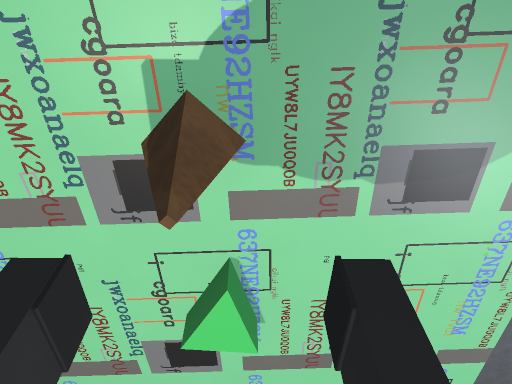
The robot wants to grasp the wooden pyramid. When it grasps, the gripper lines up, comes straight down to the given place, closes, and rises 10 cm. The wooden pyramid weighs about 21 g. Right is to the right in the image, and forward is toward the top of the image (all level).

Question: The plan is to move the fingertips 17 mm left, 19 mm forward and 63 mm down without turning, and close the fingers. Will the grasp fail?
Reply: Yes.

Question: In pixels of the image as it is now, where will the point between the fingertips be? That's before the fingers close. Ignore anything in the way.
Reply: (176, 123)

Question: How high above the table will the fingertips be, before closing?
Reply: 36 mm

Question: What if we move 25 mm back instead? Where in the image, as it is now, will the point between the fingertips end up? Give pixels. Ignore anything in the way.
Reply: (213, 345)

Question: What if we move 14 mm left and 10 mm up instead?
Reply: (140, 320)
